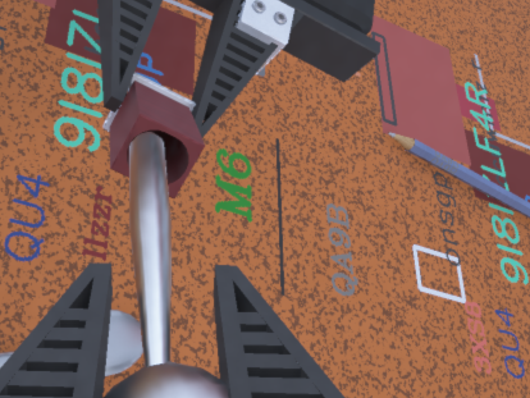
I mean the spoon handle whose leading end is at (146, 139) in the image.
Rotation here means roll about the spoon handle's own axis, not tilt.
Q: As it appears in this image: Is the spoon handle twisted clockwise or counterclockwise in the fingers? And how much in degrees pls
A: counterclockwise, 15°
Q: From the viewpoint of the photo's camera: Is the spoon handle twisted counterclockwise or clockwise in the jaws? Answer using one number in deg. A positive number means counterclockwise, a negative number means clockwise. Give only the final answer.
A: +15
